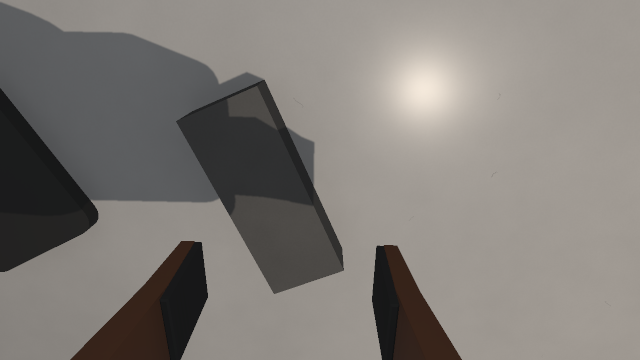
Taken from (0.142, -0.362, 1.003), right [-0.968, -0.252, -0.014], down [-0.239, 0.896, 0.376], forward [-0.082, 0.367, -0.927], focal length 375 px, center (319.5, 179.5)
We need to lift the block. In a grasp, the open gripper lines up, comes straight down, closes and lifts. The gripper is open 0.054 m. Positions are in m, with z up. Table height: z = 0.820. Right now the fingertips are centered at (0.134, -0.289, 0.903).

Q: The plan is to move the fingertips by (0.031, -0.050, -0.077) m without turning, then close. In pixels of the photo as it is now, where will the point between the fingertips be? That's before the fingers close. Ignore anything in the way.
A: (263, 66)

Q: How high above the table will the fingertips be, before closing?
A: 0.006 m

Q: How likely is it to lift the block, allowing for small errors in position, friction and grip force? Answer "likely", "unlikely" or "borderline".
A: unlikely
